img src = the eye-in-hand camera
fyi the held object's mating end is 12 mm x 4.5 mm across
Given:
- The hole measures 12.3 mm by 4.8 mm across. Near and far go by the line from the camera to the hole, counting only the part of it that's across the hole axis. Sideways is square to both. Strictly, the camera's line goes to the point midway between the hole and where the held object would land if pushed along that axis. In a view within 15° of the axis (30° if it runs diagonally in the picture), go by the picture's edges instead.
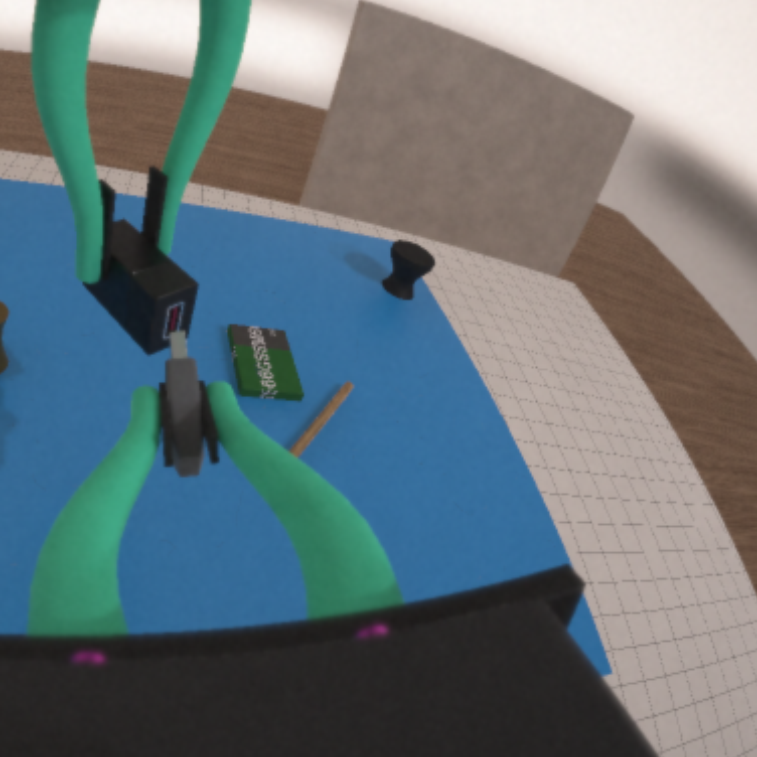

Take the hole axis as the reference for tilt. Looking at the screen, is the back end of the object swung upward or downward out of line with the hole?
downward

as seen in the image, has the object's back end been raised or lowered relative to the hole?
it's been lowered.

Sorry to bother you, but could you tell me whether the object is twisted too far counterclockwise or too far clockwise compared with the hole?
Counterclockwise

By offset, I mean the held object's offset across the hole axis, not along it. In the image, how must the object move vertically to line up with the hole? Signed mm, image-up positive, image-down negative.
+4.4 mm

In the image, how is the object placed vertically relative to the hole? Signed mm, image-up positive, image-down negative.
-4.4 mm

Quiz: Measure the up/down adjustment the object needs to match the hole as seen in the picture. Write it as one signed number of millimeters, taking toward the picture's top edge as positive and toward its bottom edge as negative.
+4.4 mm

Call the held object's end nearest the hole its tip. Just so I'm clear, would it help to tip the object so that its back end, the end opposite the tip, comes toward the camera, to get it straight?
No

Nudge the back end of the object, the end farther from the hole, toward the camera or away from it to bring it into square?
Away from it

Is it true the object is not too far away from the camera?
Yes
